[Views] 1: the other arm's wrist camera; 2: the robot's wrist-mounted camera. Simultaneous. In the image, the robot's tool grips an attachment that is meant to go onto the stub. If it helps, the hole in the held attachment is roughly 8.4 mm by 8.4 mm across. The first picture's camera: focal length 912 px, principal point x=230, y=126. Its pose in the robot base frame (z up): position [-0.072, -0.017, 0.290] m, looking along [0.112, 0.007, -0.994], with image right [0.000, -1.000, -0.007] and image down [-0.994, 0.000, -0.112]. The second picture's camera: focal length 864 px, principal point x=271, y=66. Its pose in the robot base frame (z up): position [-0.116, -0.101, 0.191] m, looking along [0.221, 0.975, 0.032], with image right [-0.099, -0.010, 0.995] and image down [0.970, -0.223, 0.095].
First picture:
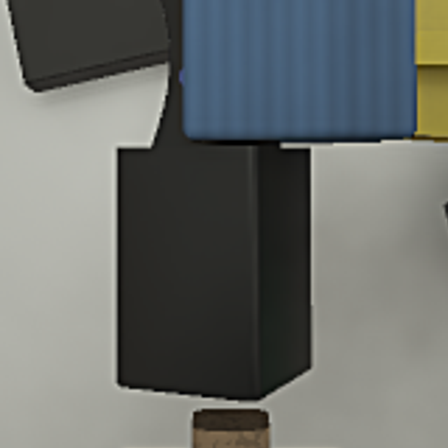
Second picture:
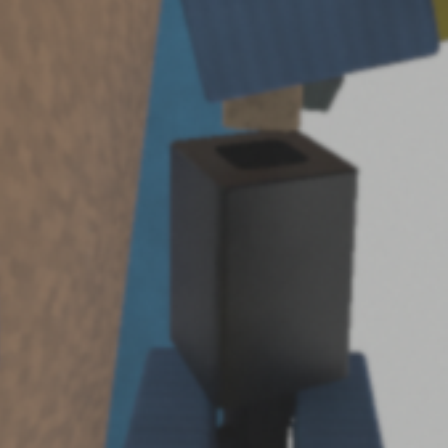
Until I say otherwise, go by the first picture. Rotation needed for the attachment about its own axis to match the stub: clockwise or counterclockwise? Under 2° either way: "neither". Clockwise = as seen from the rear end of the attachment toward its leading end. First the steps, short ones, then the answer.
Across its leading end, its midline runs from x=151, y=370 to x=288, y=385
Matched to the stub, that would run from x=141, y=378 to x=293, y=377
So it's rolled about 25° clockwise
So: counterclockwise
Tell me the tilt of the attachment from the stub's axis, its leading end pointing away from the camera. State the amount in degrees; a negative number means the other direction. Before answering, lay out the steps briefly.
If it were straight, the attachment would be seen about 77° from end-on
It's seen about 77° from end-on
Its rear end leans 77 - 77 = 0°
So: 0
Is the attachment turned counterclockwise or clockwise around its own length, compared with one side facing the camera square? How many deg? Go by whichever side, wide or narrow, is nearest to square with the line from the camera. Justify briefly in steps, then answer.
Across its leading end, its midline runs from x=151, y=370 to x=288, y=385
Square to the camera, that would run from x=141, y=378 to x=293, y=377
So it's rolled about 25° clockwise
So: 25° clockwise
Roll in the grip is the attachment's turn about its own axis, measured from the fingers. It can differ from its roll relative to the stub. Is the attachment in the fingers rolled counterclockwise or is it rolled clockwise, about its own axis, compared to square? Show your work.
Across its leading end, its midline runs from x=151, y=370 to x=288, y=385
Square in the fingers, that would run from x=141, y=378 to x=293, y=377
So it's rolled about 25° clockwise
So: clockwise
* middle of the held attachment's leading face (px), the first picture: x=217, y=377
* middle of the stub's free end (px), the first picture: x=230, y=419
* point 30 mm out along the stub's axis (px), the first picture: x=230, y=126
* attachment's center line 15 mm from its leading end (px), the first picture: x=217, y=230
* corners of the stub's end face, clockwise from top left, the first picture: x=193, y=409, x=267, y=409, x=270, y=430, x=190, y=430
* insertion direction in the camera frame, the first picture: [0.00, 1.00, -0.04]
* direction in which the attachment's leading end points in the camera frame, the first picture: [0.00, 1.00, -0.04]
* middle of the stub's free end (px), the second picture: x=261, y=118
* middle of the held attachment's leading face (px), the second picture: x=261, y=153
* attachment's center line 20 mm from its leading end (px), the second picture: x=256, y=326
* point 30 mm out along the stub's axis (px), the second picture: x=255, y=380
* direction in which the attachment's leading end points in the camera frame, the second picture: [0.03, -0.97, -0.23]
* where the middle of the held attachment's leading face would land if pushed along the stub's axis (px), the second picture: x=262, y=115
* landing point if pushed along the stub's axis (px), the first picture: x=217, y=419
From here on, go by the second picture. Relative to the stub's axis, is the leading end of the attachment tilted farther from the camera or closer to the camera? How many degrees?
0°
